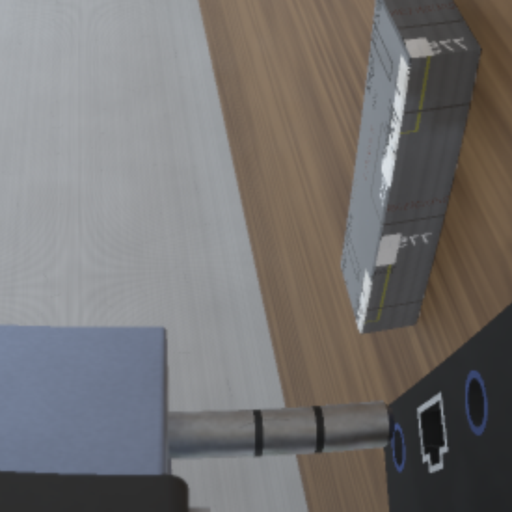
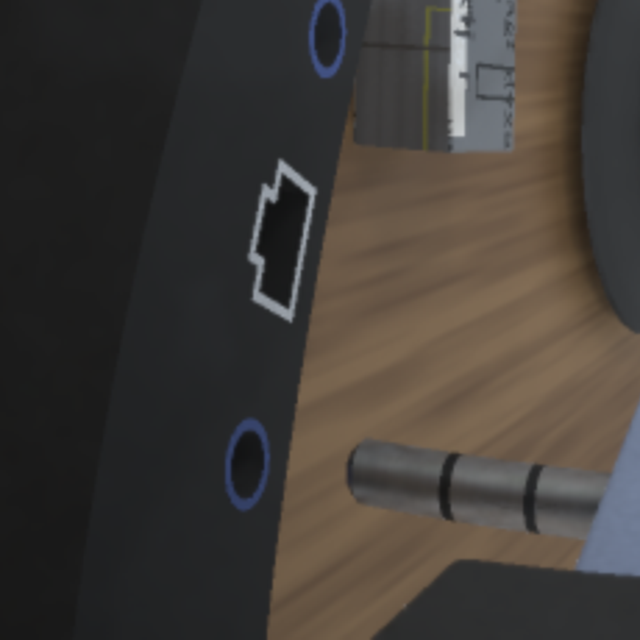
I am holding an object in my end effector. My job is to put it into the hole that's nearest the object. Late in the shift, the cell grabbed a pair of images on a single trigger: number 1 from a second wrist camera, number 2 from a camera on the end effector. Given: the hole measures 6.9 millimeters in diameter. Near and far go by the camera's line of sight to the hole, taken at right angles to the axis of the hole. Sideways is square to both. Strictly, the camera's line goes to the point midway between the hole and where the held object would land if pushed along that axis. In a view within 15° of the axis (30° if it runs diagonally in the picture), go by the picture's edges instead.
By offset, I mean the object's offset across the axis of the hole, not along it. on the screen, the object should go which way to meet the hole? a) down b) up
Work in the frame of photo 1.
b
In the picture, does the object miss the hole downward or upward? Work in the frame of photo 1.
It misses downward in the picture.
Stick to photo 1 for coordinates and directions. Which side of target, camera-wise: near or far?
Far.
